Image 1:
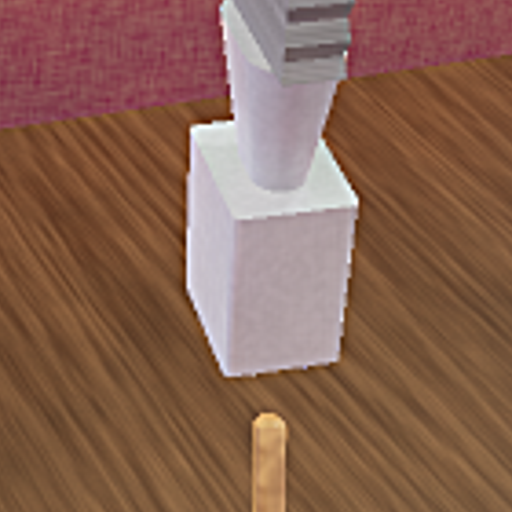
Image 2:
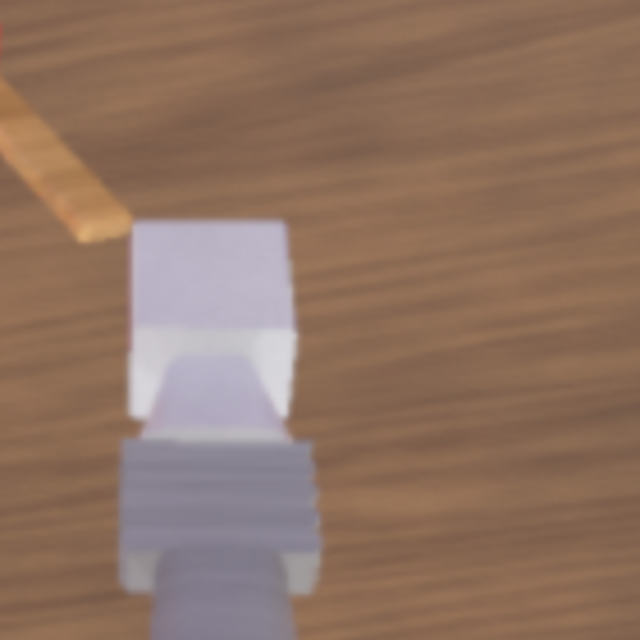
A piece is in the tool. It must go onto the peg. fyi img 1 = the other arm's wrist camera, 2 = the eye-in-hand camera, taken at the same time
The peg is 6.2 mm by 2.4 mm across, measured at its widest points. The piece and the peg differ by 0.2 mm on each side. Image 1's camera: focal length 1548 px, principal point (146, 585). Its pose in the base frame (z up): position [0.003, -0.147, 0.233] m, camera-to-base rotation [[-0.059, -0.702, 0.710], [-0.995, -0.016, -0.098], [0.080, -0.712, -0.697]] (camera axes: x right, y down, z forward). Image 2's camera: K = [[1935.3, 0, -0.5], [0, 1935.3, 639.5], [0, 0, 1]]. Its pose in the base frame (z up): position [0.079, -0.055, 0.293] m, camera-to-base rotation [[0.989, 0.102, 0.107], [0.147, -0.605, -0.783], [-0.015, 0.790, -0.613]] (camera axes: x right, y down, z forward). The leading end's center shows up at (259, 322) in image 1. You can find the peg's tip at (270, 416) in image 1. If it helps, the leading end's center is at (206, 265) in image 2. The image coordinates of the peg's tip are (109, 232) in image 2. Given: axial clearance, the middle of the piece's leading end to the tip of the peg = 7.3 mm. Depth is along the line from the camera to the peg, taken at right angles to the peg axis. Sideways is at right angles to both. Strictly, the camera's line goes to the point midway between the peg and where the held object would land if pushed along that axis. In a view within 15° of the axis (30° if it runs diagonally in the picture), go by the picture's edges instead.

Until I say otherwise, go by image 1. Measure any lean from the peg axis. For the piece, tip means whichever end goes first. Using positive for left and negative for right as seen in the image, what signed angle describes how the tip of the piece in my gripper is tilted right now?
4°

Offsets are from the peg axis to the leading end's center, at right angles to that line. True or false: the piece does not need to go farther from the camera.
True

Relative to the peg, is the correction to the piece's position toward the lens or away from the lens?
Toward the lens

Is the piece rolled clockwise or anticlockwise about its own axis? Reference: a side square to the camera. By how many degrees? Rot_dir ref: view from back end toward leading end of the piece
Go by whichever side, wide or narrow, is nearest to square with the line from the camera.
19° anticlockwise

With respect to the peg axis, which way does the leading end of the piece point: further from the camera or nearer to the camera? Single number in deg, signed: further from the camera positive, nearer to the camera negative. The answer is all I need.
33

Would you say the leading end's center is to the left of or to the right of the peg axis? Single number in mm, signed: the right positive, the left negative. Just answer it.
-0.9

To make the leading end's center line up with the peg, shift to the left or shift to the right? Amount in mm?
0.9 mm right

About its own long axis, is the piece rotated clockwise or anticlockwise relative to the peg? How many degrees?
14° anticlockwise

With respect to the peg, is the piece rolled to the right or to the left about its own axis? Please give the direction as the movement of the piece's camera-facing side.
right

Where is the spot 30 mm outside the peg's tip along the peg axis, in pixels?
(270, 35)

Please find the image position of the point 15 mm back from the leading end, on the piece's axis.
(271, 168)

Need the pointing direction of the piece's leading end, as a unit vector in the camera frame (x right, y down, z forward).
[-0.01, 0.68, 0.73]

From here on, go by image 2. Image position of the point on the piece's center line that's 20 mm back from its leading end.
(212, 409)

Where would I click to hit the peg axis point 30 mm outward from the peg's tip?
(301, 441)

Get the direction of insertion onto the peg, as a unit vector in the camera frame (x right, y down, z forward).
[-0.51, -0.69, 0.51]

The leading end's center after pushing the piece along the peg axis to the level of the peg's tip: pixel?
(161, 218)

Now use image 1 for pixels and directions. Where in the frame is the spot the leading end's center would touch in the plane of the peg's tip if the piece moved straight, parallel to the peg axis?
(259, 408)

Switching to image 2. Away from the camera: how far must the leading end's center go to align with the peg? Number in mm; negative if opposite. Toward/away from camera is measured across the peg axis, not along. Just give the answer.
-4.0
